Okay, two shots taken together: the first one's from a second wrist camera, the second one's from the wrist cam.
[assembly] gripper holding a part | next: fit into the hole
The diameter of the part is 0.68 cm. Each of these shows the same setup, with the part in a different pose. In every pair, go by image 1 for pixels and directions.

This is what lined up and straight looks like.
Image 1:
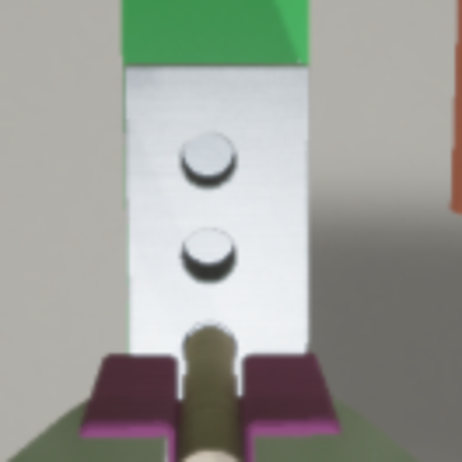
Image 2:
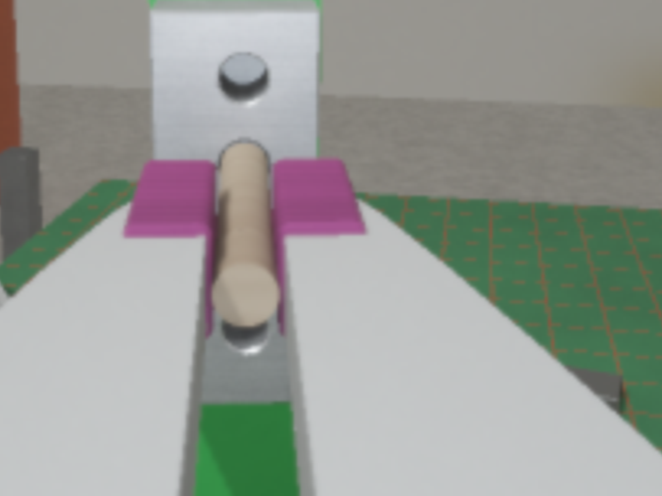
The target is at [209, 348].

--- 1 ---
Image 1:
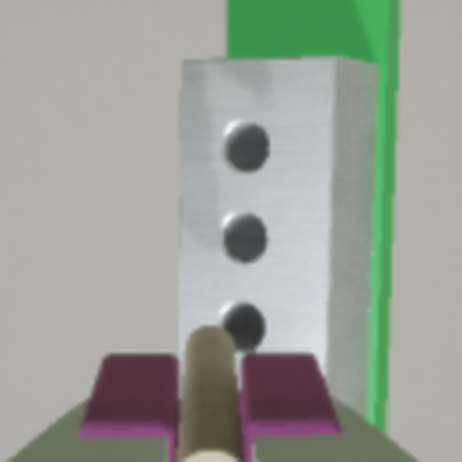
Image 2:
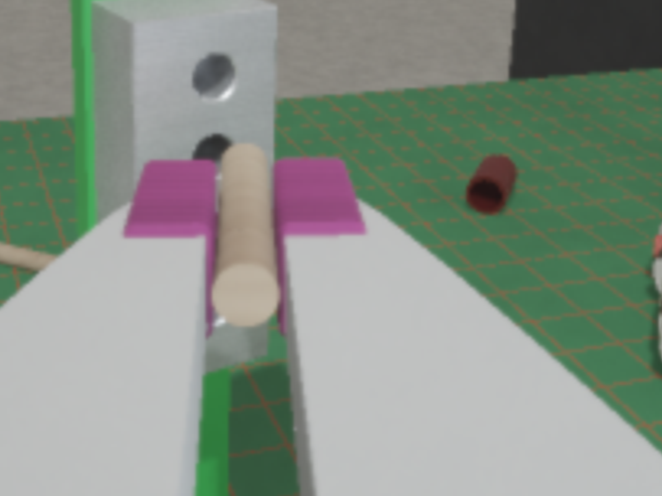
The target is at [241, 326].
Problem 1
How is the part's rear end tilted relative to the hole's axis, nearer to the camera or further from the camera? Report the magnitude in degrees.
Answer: 27° nearer
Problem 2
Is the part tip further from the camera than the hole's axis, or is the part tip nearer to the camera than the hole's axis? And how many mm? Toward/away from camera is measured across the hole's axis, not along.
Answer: 0.5 mm further
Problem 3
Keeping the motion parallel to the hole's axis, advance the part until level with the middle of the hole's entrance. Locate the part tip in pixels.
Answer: [241, 340]

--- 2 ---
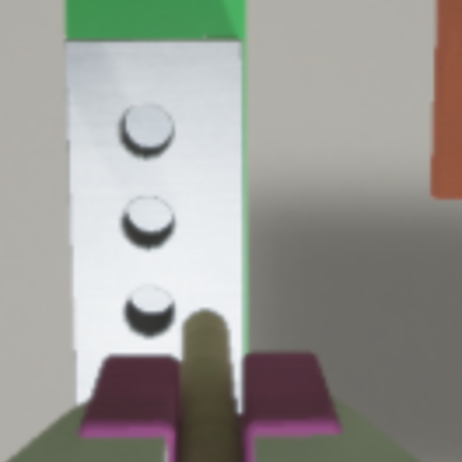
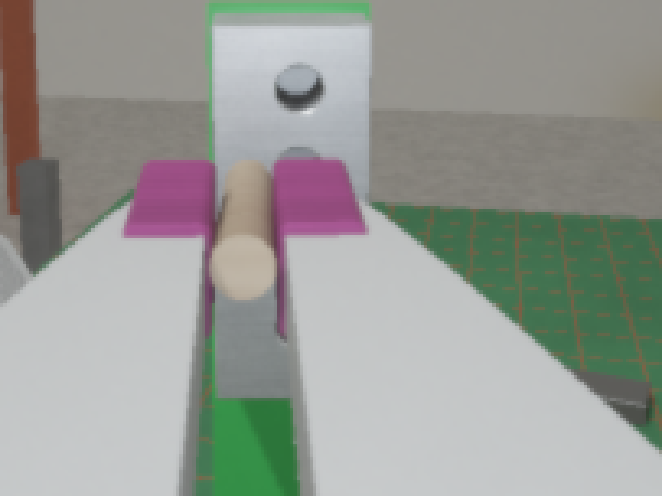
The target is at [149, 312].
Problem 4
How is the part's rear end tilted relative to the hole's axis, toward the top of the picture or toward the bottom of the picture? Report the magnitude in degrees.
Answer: 6° down
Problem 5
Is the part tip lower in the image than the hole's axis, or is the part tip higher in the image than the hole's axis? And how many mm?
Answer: 0.7 mm lower
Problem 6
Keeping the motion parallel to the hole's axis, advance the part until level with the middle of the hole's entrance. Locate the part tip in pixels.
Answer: [204, 316]

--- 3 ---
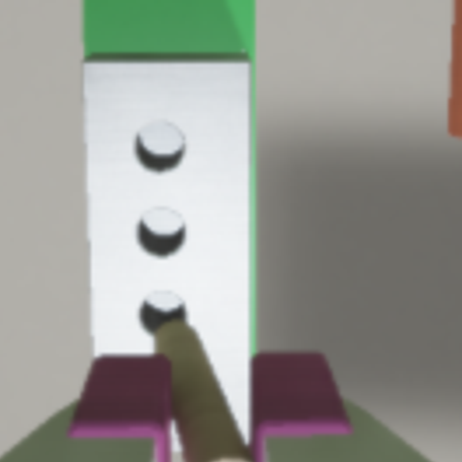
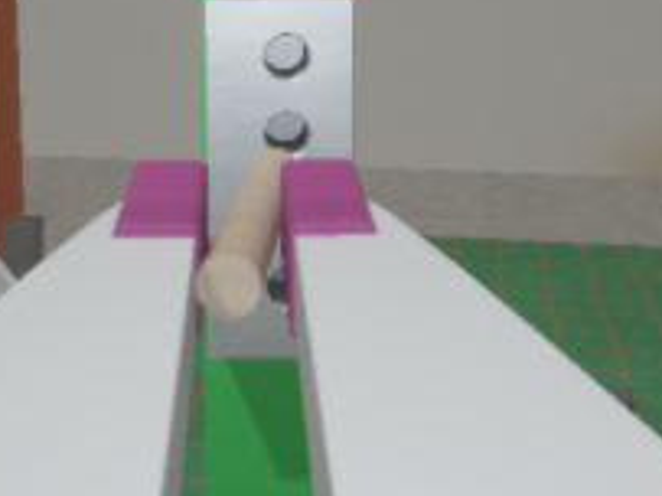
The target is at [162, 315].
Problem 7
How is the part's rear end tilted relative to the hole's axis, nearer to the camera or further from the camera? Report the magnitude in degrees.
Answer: 3° nearer
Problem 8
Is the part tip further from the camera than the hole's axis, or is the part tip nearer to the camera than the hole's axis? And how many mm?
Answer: 2.0 mm nearer
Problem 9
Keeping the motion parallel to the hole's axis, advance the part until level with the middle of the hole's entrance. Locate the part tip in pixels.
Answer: [179, 304]

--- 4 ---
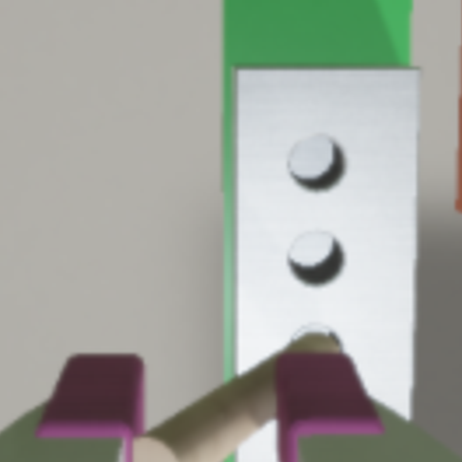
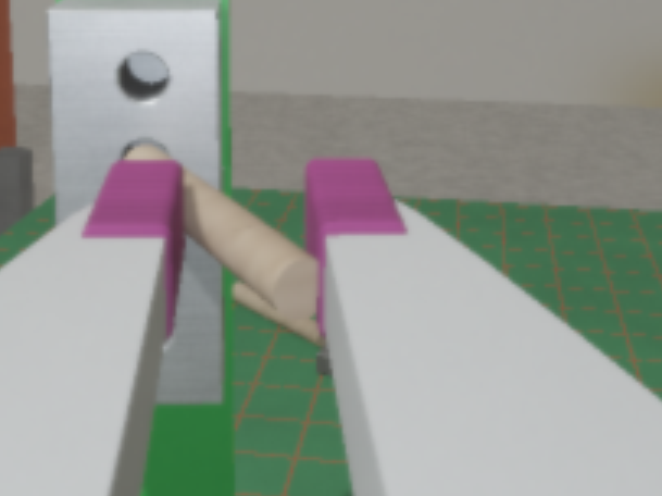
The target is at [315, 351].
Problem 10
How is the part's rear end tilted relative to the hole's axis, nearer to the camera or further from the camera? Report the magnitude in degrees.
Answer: 9° nearer
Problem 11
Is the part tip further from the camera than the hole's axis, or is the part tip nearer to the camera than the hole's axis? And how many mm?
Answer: 0.0 mm
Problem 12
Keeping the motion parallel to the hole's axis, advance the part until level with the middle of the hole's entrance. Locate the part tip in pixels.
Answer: [315, 351]
